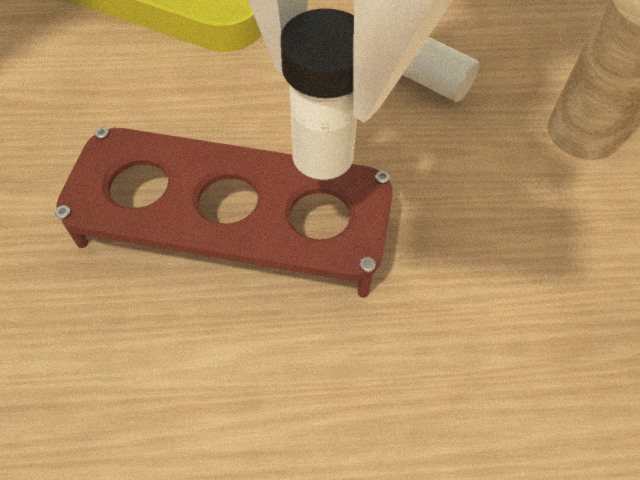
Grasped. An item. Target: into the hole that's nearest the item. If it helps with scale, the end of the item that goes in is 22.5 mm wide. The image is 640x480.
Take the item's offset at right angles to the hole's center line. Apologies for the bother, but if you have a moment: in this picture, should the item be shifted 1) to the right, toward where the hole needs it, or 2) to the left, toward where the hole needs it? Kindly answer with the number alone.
2

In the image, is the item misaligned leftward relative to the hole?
No

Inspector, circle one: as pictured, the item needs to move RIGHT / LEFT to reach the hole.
Left

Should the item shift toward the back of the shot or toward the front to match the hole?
Toward the front

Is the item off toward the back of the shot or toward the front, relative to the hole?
Toward the back

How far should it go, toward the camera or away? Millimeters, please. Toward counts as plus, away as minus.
+0.9 mm
